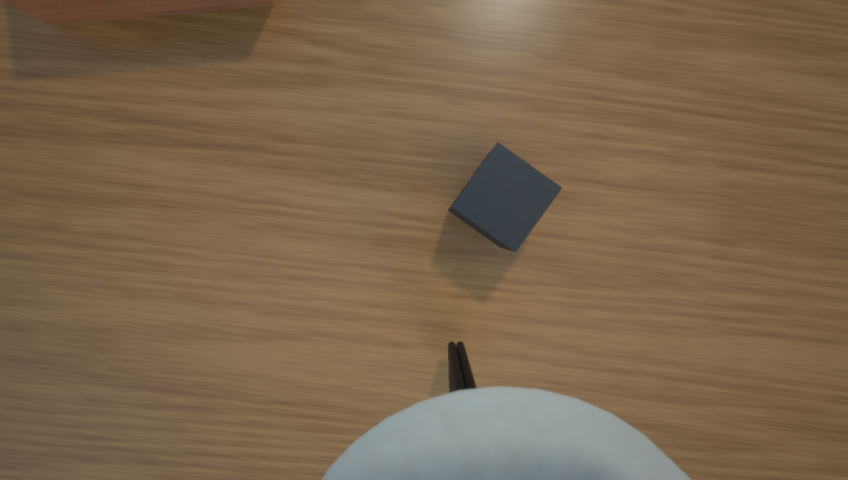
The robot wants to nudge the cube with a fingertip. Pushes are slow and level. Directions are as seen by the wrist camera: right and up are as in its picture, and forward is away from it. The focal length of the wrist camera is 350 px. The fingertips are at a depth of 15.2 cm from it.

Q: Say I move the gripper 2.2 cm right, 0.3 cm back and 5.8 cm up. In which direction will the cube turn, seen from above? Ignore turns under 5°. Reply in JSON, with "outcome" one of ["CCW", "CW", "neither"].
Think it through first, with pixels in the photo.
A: The push goes from (456, 364) to (507, 229).
In the photo, it goes mostly up.
The center of mass is at (499, 200).
The push's line passes right of the center of mass.
Pushing up, right of the center of mass, turns it counterclockwise.
Answer: {"outcome": "CCW"}

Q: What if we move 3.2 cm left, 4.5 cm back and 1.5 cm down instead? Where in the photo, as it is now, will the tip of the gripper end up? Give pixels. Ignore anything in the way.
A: (363, 467)

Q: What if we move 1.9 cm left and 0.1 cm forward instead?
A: (413, 363)

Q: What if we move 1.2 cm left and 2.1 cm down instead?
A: (429, 412)

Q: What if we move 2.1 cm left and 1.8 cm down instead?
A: (408, 406)

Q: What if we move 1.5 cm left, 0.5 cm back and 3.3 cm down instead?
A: (420, 446)

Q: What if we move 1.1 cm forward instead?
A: (454, 355)
